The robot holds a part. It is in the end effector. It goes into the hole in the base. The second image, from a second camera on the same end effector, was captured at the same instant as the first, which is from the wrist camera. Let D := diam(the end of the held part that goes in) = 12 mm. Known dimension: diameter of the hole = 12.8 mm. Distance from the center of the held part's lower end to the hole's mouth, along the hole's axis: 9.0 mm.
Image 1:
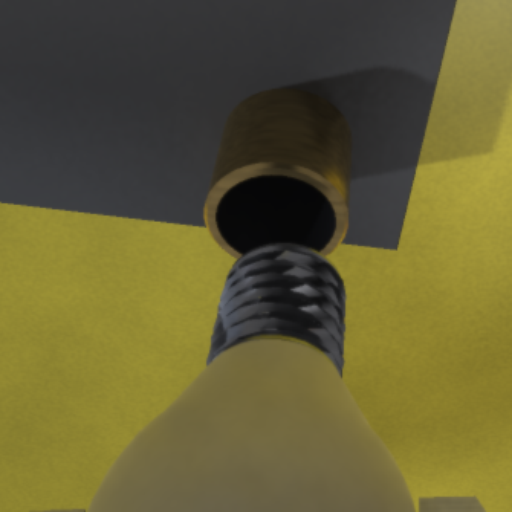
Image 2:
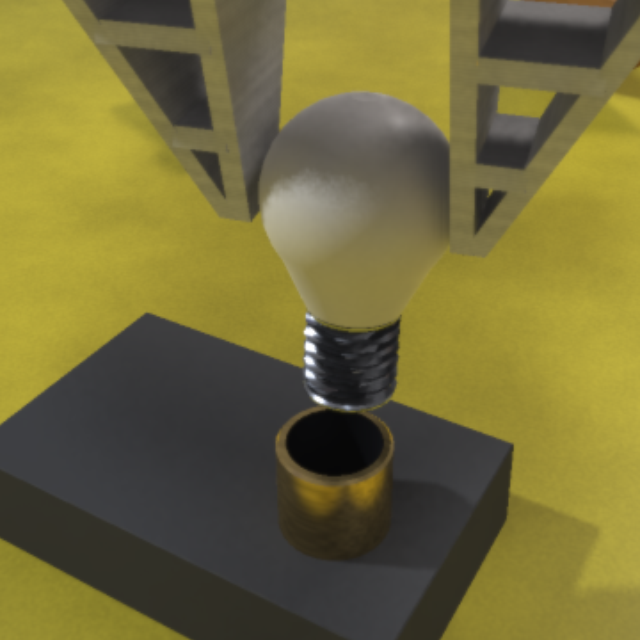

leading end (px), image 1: (285, 288)
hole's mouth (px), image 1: (276, 220)
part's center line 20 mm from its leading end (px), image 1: (261, 483)
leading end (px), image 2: (348, 387)
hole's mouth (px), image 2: (334, 441)
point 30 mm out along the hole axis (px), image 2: (334, 240)
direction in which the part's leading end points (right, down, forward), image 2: [-0.05, 0.94, 0.35]
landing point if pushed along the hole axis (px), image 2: (348, 443)
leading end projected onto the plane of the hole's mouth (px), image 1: (293, 219)

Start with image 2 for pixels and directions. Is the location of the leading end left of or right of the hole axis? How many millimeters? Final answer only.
right, 2 mm

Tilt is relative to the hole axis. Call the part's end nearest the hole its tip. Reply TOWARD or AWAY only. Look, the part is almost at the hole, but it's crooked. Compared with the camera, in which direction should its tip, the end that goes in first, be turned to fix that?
AWAY

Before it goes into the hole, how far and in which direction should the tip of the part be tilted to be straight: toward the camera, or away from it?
5° away from the camera

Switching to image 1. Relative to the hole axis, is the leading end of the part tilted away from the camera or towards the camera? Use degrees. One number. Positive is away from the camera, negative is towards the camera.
+6

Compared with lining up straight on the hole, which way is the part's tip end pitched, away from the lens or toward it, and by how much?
Away from the lens, 6°

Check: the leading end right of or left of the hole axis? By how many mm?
right, 2 mm

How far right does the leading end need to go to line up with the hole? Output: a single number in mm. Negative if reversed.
-2
